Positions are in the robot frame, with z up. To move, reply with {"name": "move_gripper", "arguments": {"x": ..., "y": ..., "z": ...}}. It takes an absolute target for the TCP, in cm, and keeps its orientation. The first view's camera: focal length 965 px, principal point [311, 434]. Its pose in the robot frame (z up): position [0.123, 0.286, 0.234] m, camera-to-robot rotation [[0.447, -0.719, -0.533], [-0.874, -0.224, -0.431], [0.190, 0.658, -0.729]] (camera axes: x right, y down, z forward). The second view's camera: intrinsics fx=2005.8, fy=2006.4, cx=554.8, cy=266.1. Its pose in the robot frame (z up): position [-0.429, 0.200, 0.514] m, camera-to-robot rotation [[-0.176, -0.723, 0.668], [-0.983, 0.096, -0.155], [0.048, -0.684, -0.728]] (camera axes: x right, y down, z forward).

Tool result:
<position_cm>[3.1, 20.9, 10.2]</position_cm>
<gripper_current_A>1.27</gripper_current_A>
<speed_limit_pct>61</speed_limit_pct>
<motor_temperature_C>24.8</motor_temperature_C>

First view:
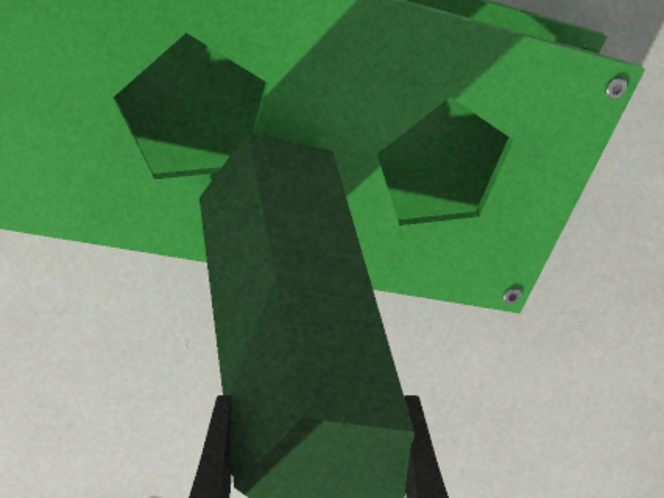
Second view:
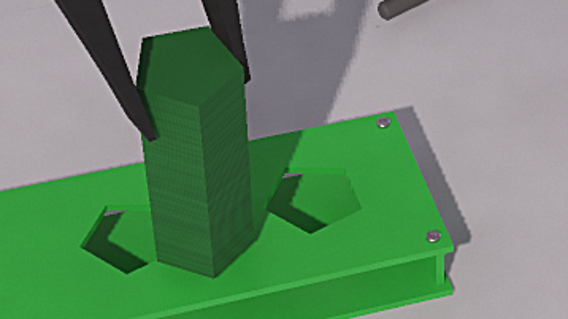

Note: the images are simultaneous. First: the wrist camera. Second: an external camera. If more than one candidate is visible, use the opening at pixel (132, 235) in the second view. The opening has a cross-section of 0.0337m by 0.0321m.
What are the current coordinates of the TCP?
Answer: [3.1, 20.9, 10.2]
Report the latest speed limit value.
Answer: 61%
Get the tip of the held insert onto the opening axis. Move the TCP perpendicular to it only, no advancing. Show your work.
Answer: Now at [3.1, 20.9, 10.2]
Move by [0.9, 2.3, 0.0]
x: 3.1 + 0.9 = 4.0
y: 20.9 + 2.3 = 23.2
z: 10.2 + 0.0 = 10.2
Final answer: {"name": "move_gripper", "arguments": {"x": 4.0, "y": 23.2, "z": 10.2}}
